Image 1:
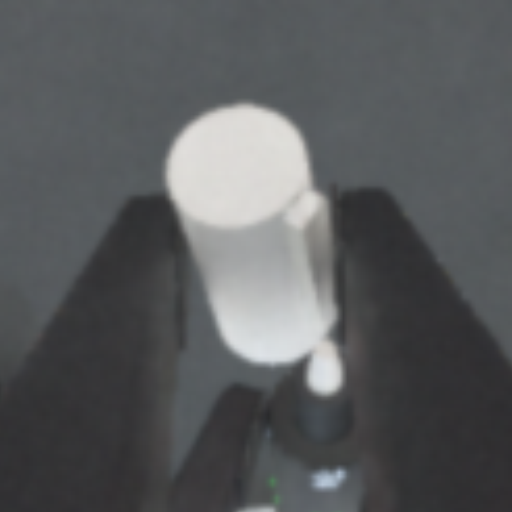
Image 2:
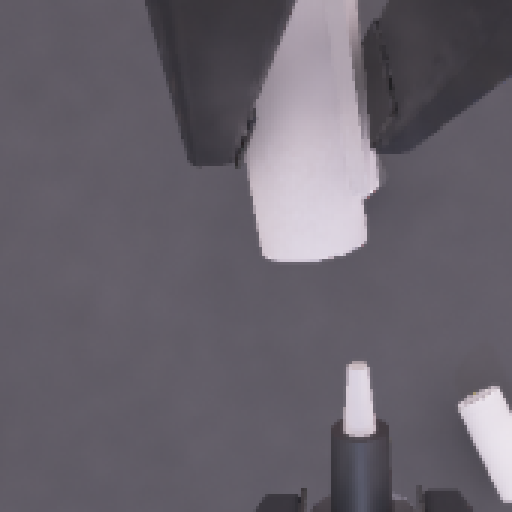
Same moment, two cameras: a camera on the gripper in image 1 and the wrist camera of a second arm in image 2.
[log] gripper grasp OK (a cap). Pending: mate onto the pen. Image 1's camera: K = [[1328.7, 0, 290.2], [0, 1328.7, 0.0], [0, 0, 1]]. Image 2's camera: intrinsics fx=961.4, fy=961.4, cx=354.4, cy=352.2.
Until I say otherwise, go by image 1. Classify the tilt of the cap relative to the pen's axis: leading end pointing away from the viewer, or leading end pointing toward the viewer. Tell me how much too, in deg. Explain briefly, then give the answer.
If it were straight, the cap would be seen about 23° from end-on
It's seen about 27° from end-on
Its tail end leans 27 - 23 = 4° away from the viewer, so its leading end points toward the viewer
So: 4° toward

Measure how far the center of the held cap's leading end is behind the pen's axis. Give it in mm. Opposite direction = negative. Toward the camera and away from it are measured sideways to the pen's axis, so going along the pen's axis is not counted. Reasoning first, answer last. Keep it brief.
Image 1: leading end at (275,308), pen at (325,350)
Image 2: leading end at (315,246), pen at (358,366)
Let g be the gap along the axis, d the offset away from image 1's camera, and s the offset to the right in image 1
s ≈ -6.3 mm
In image 1 it looks 4.9 mm out along the axis: 0.36 g + 0.93 d + 0.04 s = 4.9
In image 2 it looks 16.7 mm out along the axis: 0.91 g + 0.4 d + 0.12 s = 16.7
Solving: g = 20.2 mm, d = -2.3 mm
So: -2.3

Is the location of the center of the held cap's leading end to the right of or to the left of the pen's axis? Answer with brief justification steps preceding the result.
Leading end at (275,308), pen at (325,350)
Gap along the axis ≈ 20.0 mm
Pushed straight on, it lands at (279,366)
Its miss has a component of 45.6 px to the left
Scale that way ≈ 7.29 px/mm
Offset = 45.6 / 7.29 = 6.3 mm
So: Left
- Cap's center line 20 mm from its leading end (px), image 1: (254,229)
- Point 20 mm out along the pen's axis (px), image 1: (325,291)
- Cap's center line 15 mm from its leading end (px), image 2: (298,136)
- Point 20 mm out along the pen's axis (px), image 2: (354,237)
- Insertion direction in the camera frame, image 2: [0.03, 0.92, 0.40]
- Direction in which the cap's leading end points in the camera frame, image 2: [0.13, 0.92, 0.37]
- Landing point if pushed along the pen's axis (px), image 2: (321,378)

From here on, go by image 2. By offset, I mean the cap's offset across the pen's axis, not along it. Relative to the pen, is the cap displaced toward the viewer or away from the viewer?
Toward the viewer

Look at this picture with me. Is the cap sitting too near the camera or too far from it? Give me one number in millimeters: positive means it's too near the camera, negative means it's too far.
+3.7 mm
